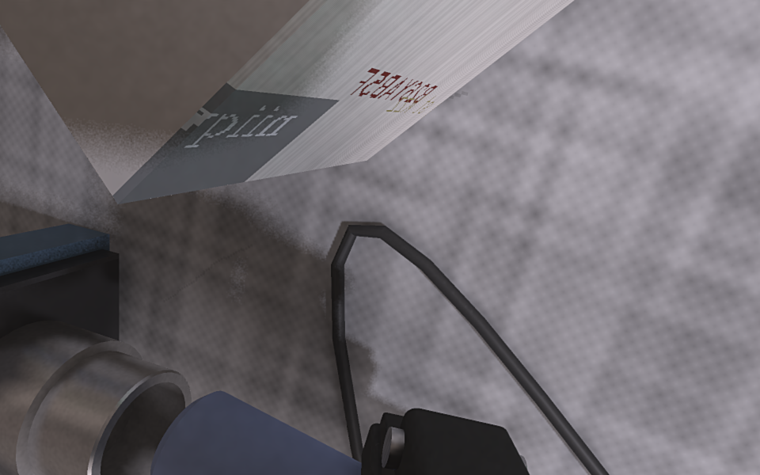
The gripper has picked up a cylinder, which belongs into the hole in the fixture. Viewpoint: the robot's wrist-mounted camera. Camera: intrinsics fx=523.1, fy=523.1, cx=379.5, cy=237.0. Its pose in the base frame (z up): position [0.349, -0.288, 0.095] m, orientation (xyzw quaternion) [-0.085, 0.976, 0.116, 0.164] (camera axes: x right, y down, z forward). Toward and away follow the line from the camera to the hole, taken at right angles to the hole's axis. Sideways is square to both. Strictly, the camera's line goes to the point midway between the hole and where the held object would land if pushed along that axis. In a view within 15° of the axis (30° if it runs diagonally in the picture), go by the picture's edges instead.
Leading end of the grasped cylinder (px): (185, 440)
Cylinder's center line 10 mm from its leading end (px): (229, 464)
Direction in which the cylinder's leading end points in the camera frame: [-0.90, -0.34, 0.28]
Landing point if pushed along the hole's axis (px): (152, 427)

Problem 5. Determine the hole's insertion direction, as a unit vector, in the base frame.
[1.00, 0.00, 0.00]

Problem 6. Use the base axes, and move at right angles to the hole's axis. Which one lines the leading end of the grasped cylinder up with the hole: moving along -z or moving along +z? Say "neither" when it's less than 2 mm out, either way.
neither

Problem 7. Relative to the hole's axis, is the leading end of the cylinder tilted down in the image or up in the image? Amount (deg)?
7° up

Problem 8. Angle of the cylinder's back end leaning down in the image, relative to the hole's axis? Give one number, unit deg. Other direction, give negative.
7

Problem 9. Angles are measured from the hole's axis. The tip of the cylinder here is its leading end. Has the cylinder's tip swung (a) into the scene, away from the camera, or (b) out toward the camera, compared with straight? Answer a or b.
b

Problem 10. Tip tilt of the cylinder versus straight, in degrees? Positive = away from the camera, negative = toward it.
-5°
